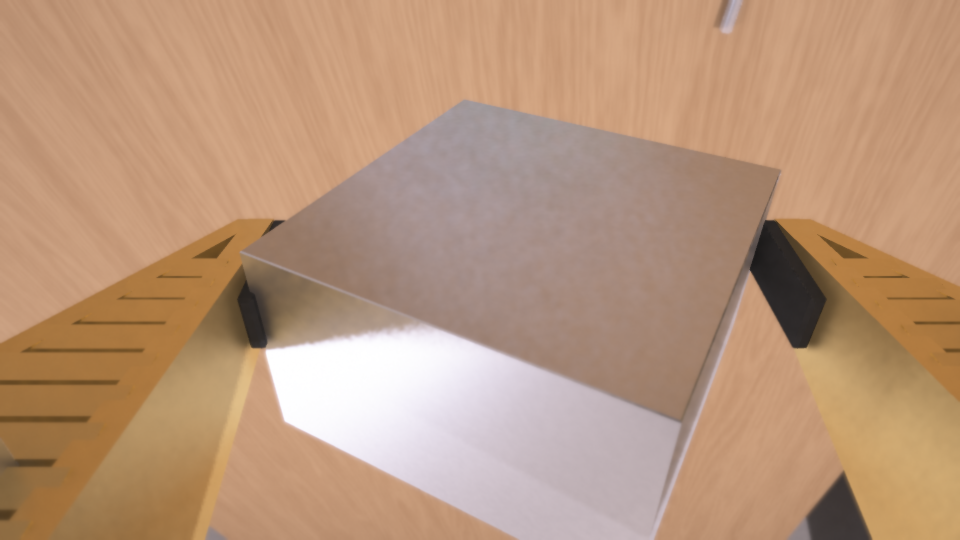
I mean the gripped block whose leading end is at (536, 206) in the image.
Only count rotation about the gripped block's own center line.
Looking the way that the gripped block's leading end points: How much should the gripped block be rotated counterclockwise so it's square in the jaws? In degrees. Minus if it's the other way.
-29
